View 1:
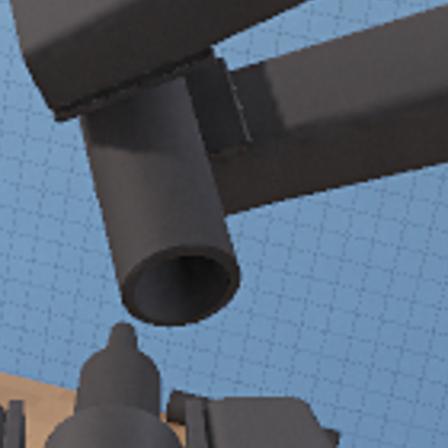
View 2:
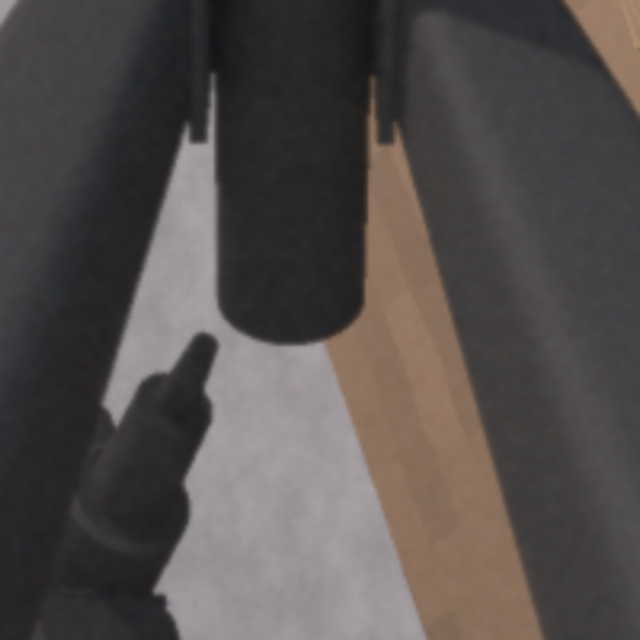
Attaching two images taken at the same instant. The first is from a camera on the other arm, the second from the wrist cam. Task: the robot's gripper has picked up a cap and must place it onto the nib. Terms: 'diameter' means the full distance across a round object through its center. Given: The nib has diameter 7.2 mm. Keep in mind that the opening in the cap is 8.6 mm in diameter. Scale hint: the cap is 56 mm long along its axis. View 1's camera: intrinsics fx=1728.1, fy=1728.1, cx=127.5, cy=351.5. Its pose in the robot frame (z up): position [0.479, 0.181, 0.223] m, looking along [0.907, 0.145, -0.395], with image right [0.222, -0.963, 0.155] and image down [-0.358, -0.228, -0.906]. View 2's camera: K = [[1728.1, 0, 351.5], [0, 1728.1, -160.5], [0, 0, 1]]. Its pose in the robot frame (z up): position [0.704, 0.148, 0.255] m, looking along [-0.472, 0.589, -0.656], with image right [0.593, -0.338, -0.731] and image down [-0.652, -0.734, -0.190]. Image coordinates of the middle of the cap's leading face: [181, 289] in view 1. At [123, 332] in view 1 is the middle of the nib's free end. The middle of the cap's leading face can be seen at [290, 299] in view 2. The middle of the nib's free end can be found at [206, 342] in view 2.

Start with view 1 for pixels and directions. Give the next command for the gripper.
Swing the cap's rear end 12 degrees right and 18 degrees away from the camera, pivoting on its leading end. Move the cap 4.8 mm left and 1.5 mm towards the camera. Then slide it straight on.
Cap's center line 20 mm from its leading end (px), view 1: [141, 133]
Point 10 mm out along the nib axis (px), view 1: [127, 272]
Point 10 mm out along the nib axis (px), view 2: [252, 250]
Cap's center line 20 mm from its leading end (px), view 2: [292, 62]
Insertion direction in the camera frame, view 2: [-0.38, 0.81, 0.44]
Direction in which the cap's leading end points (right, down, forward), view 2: [-0.02, 0.92, 0.40]
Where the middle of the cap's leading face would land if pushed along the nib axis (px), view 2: [242, 392]
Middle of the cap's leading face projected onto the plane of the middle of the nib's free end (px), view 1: [180, 350]
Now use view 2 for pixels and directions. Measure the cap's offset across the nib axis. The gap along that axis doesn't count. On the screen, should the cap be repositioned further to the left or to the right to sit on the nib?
It should be repositioned further to the left.
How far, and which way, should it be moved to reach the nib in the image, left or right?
4.2 mm left
